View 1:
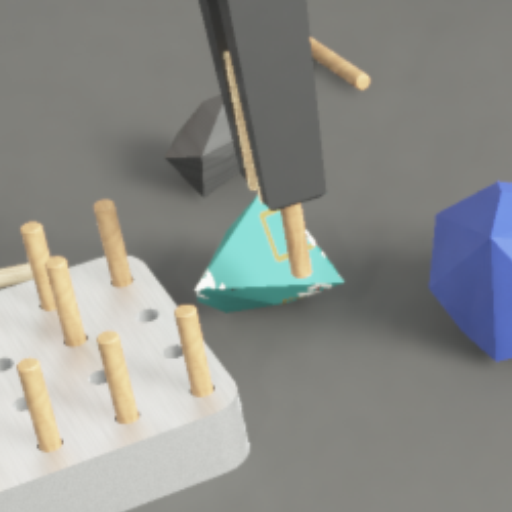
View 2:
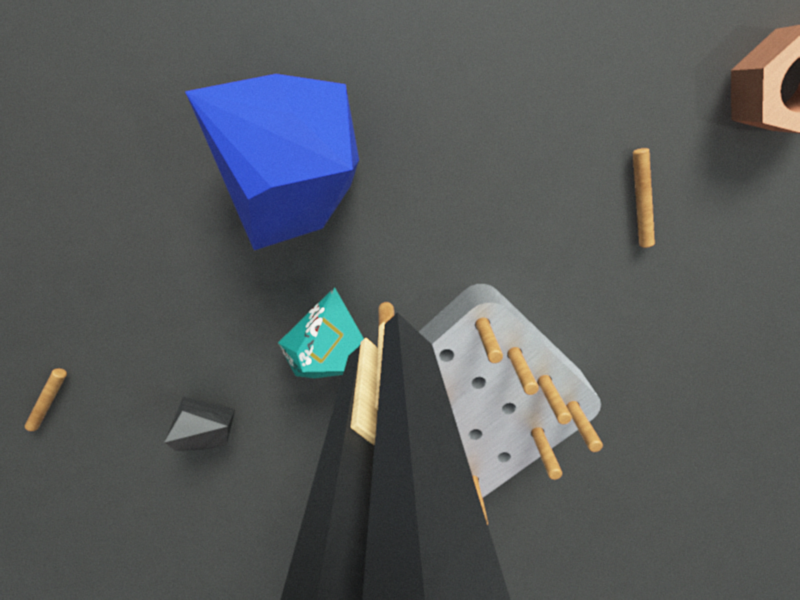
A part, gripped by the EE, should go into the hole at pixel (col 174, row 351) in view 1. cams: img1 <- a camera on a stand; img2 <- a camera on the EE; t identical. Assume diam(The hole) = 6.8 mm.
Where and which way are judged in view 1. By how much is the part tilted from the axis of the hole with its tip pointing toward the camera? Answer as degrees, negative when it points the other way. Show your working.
If it were straight, the part would be seen about 57° from end-on
It's seen about 55° from end-on
Its back end leans 57 - 55 = 2° toward the camera, so its tip points away from the camera
Answer: -2
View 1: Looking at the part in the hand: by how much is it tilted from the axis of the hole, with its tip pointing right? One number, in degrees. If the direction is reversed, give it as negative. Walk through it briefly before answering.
Tip at (301, 273)
20 mm back along its center line: (291, 214)
If it were straight, that would be at (291, 213)
The difference has a component of 0.1 px right
At about 3.67 px/mm, that's 0.1 / 3.67 = 0.0 mm
Its back end leans asin(0.0 / 20) = 0° that way
Answer: 0
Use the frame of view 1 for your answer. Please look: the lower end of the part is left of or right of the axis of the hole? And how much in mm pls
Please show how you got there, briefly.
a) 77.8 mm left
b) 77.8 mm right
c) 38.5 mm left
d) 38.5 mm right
Tip at (301, 273), hole at (174, 351)
Gap along the axis ≈ 13.0 mm
Pushed straight in, it lands at (308, 311)
Its miss has a component of 139.5 px right
Scale that way ≈ 3.62 px/mm
Offset = 139.5 / 3.62 = 38.5 mm
Answer: d
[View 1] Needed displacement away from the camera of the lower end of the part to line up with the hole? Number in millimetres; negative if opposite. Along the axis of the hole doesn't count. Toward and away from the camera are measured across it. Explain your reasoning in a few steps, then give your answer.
View 1: tip at (301, 273), hole at (174, 351)
View 2: tip at (386, 308), hole at (446, 355)
Let g be the gap along the axis, d the offset away from view 1's camera, and s the offset to the right in view 1
s ≈ 38.6 mm
In view 1 it looks 14.4 mm out along the axis: 0.82 g + 0.57 d - 0.02 s = 14.4
In view 2 it looks -19.2 mm across the axis (right is positive): -0.95 d - 0.3 s = -19.2
Solving: g = 12.9 mm, d = 8.0 mm
Answer: -8.0
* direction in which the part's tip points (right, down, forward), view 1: [0.01, 0.77, 0.64]
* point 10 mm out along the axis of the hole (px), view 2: (449, 368)
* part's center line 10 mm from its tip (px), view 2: (386, 320)
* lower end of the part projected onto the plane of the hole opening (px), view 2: (386, 295)
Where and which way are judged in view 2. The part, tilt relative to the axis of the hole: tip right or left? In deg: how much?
left, 2°
